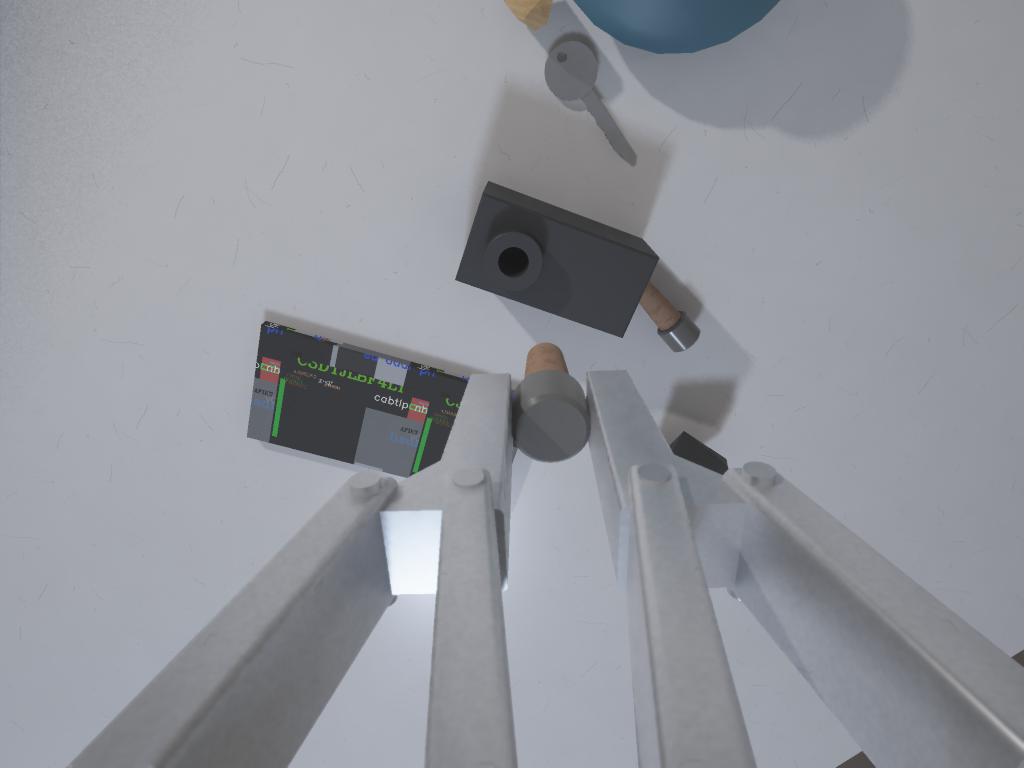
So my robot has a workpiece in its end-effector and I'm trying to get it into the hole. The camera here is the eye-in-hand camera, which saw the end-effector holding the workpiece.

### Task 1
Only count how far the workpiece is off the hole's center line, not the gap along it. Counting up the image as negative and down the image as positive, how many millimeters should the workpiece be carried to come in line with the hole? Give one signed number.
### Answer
-4.5 mm

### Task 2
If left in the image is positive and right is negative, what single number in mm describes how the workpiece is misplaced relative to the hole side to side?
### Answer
-9.7 mm

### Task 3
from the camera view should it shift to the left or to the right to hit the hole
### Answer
to the left
